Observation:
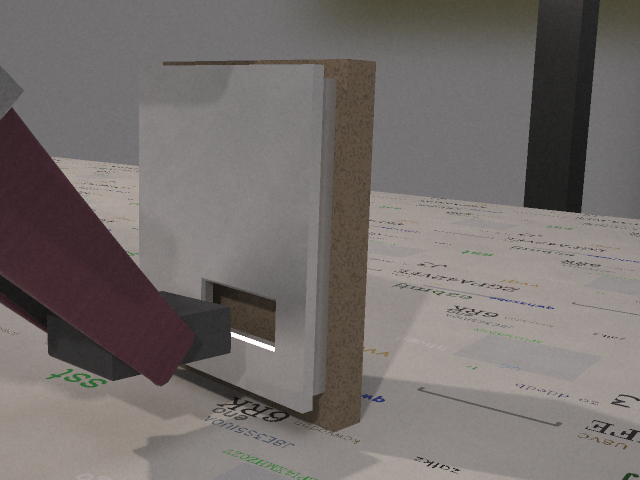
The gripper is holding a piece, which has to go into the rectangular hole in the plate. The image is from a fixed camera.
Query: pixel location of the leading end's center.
[198, 319]
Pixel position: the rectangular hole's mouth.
[236, 312]
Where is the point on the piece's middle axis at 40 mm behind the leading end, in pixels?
[81, 342]
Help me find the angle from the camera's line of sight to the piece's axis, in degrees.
55 degrees
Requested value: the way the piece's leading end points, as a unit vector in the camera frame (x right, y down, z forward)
[0.70, -0.09, 0.71]
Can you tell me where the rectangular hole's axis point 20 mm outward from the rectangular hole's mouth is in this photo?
[185, 323]
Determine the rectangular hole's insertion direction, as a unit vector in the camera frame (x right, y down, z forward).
[0.70, -0.09, 0.70]
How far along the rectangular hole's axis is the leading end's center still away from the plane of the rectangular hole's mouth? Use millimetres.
13 mm
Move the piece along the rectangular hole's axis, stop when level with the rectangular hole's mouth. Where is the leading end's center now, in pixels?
[229, 313]
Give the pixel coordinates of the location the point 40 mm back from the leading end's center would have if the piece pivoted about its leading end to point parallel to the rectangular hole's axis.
[81, 343]
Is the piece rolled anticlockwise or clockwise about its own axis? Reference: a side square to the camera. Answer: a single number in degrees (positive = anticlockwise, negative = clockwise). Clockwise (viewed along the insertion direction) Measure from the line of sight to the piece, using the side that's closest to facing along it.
-16
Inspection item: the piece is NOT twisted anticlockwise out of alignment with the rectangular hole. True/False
False
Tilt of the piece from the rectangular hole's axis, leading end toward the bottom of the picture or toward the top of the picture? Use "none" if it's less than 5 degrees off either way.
none
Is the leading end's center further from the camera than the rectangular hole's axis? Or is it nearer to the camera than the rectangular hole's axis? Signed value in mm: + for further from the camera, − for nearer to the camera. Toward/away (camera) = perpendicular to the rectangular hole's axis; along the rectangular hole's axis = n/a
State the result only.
4
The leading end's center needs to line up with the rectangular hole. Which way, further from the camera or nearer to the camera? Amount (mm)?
nearer, 4 mm
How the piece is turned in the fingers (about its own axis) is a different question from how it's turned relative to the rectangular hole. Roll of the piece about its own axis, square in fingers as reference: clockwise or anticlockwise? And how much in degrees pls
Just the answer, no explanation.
anticlockwise, 5 degrees
